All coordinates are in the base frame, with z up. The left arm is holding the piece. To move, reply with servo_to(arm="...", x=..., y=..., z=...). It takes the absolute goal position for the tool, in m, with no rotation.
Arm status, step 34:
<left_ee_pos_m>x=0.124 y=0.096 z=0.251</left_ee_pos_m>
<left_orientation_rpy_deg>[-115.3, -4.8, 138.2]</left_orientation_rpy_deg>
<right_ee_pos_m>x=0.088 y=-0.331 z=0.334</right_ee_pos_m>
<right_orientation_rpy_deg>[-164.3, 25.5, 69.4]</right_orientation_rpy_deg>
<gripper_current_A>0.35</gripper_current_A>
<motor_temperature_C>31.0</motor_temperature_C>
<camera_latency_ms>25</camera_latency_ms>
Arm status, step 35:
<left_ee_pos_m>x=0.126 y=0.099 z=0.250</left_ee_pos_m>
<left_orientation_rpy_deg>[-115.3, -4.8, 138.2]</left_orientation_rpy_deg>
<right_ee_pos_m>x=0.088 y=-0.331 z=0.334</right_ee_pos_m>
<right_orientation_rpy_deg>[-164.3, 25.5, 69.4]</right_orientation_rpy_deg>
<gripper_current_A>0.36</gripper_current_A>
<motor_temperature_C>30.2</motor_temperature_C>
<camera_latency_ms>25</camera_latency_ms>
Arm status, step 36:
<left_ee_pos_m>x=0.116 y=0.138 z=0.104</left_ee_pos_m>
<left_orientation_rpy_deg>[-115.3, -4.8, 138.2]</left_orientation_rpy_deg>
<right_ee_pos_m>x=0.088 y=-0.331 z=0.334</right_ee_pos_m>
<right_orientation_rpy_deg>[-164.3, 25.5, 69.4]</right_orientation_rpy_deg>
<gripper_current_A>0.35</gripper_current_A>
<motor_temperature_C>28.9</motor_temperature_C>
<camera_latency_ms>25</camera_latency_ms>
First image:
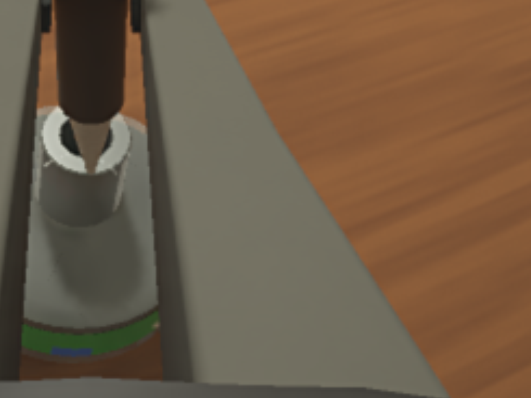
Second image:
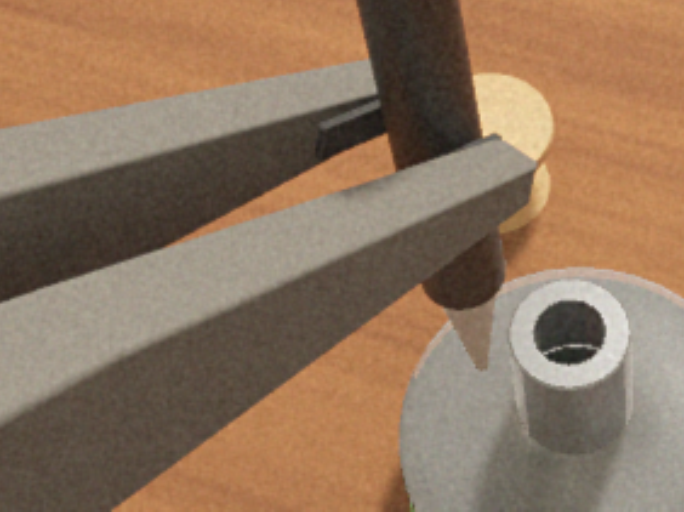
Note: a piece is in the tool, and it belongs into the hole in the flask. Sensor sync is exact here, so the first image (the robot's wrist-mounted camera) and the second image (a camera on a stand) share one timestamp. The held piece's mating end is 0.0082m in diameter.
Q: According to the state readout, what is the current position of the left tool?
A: x=0.116 y=0.138 z=0.104

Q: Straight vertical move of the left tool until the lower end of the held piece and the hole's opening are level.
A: servo_to(arm="left", x=0.116, y=0.138, z=0.091)

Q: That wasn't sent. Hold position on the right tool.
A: servo_to(arm="right", x=0.088, y=-0.331, z=0.334)
